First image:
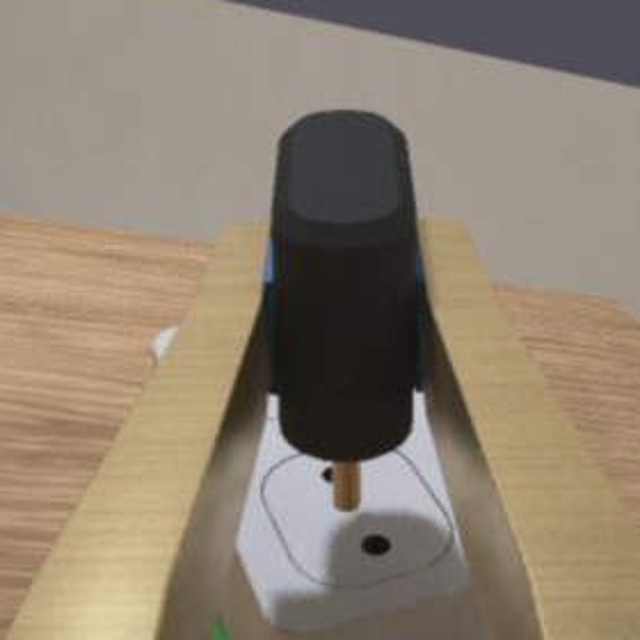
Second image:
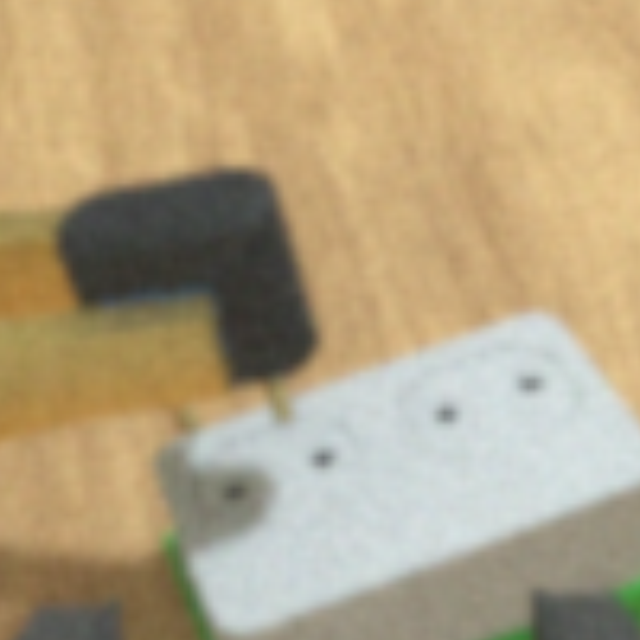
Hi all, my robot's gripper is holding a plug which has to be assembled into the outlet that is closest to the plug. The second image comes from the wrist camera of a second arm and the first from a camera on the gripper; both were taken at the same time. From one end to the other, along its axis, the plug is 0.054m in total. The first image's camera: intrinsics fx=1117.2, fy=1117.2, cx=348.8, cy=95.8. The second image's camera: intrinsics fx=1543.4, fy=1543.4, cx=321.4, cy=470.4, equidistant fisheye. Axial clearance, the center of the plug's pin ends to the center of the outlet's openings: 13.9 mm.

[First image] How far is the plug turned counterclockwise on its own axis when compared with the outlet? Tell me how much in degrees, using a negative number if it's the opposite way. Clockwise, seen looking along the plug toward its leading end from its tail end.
-20.7
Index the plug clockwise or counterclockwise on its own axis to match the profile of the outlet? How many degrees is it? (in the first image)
counterclockwise, 20.7°
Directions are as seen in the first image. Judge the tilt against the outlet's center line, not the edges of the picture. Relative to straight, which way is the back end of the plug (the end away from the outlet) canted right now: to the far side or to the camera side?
Camera side
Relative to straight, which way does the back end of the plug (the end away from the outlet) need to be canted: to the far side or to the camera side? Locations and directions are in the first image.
Far side
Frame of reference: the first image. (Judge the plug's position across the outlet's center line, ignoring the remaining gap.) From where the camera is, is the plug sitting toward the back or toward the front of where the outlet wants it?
front
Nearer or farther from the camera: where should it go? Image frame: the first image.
farther
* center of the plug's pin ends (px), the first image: (346, 462)
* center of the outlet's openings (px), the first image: (354, 508)
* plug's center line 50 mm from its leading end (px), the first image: (343, 186)
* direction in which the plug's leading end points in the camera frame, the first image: [0.01, 0.92, 0.39]
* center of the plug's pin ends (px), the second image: (237, 424)
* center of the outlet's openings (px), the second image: (278, 475)
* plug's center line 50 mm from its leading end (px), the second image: (166, 221)
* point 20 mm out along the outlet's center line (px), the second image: (260, 402)
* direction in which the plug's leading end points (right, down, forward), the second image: [0.22, 0.69, 0.69]
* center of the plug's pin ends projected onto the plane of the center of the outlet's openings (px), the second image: (251, 474)
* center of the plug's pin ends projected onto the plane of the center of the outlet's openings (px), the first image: (347, 532)
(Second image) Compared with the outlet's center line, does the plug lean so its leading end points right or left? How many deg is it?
right, 3.3°
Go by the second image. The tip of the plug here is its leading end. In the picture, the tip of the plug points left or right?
right
